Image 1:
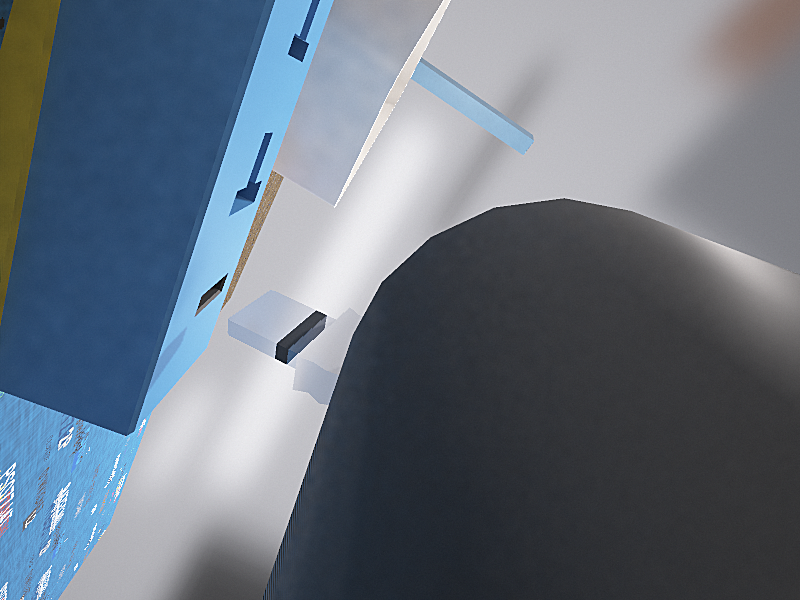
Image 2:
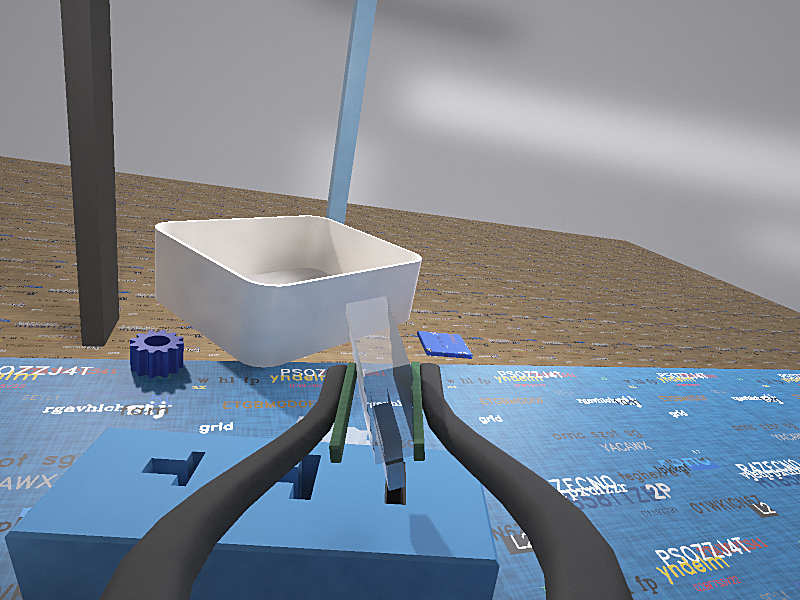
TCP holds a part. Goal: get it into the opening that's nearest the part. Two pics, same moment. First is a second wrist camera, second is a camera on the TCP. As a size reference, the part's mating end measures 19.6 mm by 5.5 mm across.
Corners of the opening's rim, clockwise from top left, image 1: (201, 297), (226, 275), (221, 290), (196, 314)
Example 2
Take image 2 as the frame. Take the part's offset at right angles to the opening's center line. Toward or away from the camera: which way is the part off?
Toward the camera
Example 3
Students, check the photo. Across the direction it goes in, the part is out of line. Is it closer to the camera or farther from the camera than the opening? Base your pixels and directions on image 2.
Closer
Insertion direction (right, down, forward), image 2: [-0.09, 0.93, 0.37]
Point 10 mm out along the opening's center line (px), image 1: (243, 307)
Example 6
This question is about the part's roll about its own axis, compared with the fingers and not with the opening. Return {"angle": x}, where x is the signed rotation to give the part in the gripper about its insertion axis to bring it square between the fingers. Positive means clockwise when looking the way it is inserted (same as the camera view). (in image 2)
{"angle": 14}
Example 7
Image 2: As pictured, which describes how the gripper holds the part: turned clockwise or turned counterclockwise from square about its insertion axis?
It's held turned counterclockwise from square.
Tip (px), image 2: (390, 463)
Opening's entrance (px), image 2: (395, 481)
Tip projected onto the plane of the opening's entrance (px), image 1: (207, 292)
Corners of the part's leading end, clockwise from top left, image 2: (377, 441), (391, 438), (404, 486), (389, 490)
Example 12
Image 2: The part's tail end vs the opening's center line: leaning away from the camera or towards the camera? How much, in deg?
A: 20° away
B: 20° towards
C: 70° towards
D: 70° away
B
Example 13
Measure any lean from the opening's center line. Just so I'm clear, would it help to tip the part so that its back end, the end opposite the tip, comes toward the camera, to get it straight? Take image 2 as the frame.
No
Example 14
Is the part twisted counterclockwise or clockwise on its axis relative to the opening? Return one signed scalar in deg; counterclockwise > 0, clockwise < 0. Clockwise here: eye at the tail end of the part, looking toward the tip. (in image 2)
+15
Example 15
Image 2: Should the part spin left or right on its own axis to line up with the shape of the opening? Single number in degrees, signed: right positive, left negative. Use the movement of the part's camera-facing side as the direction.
-15
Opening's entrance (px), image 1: (212, 293)
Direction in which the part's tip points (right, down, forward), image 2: [0.03, 0.75, 0.66]
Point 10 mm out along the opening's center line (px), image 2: (397, 459)
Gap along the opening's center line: 12.8 mm
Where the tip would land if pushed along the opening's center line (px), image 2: (387, 492)
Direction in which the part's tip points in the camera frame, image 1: [-0.89, -0.40, 0.20]
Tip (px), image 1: (249, 310)
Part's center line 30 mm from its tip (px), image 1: (338, 353)
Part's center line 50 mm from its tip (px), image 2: (379, 364)
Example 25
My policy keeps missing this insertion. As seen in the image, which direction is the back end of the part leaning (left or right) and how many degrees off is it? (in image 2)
Left, 6 degrees
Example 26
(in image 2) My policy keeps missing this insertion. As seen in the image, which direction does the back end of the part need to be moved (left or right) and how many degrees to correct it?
Right, 6 degrees
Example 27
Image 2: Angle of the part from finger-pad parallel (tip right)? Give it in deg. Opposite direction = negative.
+1
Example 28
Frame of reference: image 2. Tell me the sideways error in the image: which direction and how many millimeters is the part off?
Left, 2.4 mm
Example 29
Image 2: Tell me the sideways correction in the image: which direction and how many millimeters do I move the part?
Right, 2.4 mm
